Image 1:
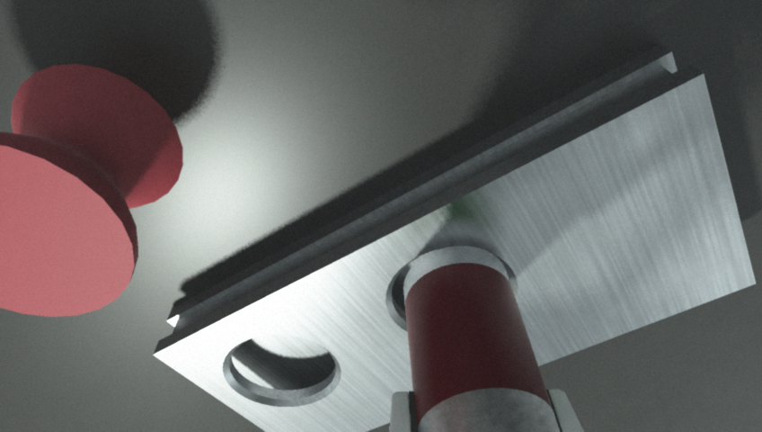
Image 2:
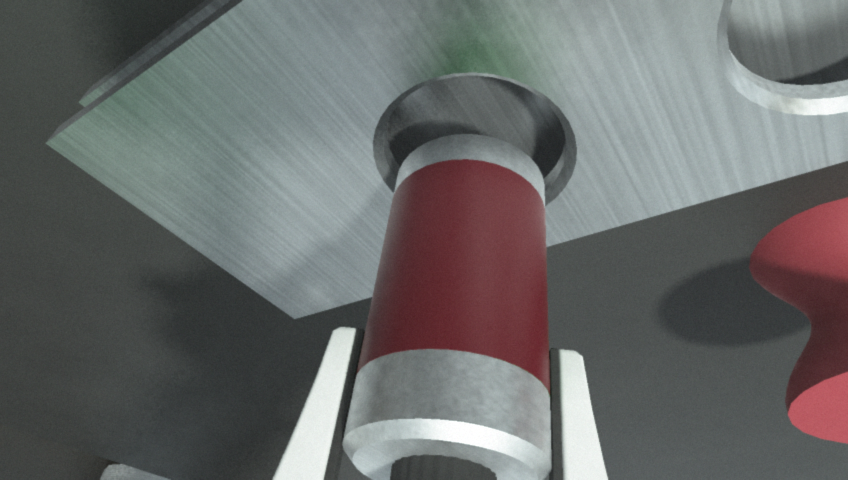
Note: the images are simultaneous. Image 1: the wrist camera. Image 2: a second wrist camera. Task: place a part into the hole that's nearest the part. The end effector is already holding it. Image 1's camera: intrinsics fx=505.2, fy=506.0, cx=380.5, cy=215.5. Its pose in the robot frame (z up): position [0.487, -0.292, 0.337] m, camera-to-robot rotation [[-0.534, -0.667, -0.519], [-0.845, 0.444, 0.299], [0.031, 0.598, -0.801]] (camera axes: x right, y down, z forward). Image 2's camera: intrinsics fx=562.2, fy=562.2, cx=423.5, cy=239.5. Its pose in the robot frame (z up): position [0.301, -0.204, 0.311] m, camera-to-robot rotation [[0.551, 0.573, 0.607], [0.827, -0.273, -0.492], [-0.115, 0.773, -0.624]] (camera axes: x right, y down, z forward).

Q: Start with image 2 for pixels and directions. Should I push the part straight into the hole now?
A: No. Shift the part 8 mm towards the camera. Then slide it straight in.
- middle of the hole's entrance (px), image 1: (451, 297)
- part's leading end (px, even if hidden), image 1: (454, 281)
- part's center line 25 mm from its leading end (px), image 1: (467, 343)
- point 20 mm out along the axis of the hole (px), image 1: (461, 346)
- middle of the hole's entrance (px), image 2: (472, 159)
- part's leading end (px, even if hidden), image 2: (470, 184)
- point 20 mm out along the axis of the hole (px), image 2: (466, 230)
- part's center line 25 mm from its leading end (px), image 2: (461, 274)
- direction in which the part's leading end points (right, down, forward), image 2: [0.12, -0.77, 0.62]
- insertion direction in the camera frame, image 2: [0.12, -0.77, 0.62]
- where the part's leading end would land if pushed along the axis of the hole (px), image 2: (470, 184)
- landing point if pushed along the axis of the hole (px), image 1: (454, 280)
